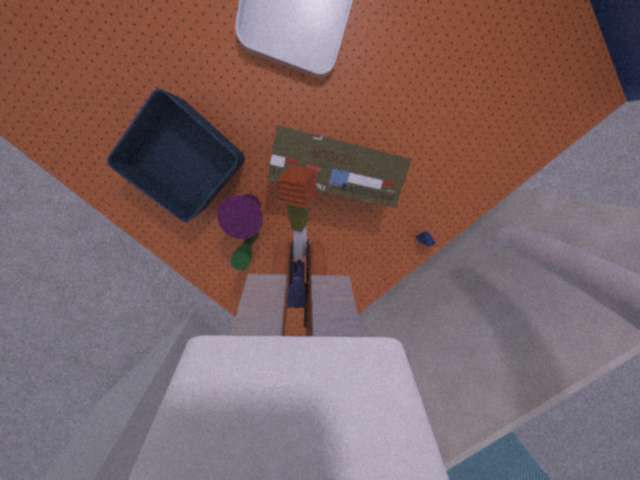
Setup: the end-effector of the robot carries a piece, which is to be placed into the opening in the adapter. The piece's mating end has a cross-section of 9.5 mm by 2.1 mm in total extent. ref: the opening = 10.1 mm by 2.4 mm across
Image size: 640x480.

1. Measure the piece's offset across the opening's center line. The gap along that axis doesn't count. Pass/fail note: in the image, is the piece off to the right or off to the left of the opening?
Off to the right
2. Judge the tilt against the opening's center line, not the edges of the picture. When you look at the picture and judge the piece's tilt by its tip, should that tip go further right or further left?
The tip should go further left.
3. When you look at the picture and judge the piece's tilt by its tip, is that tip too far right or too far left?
The tip is too far right.
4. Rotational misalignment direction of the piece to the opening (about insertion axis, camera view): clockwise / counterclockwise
clockwise
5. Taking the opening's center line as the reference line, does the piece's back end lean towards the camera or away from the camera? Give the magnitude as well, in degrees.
towards, 5 degrees
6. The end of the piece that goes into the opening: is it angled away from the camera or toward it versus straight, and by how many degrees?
Away from the camera, 5°
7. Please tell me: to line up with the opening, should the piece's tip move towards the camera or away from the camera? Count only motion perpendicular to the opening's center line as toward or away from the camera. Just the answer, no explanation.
towards
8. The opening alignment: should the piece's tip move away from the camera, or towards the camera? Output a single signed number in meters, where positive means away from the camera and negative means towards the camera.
-0.0041
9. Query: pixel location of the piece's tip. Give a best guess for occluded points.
(300, 259)
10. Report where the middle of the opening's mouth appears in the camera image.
(295, 268)
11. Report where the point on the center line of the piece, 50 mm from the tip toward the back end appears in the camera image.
(298, 202)
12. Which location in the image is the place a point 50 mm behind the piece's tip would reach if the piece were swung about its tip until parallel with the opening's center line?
(301, 199)
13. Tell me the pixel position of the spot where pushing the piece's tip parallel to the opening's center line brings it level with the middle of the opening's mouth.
(300, 265)
